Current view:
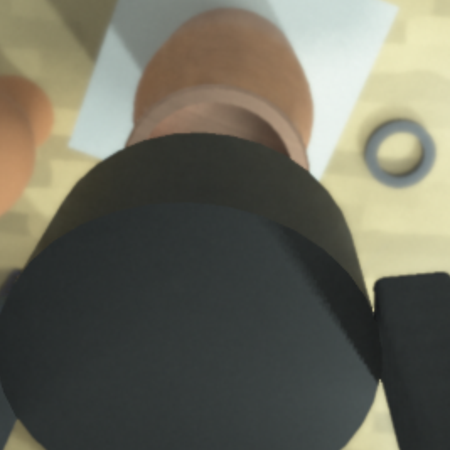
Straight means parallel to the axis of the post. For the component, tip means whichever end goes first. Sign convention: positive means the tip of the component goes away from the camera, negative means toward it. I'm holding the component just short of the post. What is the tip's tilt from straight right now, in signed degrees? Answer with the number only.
-6
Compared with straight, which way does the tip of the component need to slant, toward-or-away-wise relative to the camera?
Away from the camera
